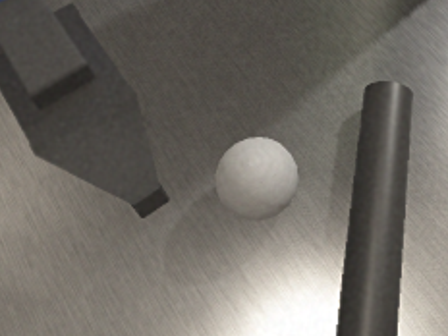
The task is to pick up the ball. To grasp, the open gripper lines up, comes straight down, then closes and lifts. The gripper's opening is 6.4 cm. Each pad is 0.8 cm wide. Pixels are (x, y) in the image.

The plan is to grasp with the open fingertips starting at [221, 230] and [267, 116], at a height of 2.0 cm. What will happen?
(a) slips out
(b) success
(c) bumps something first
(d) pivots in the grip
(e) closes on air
b
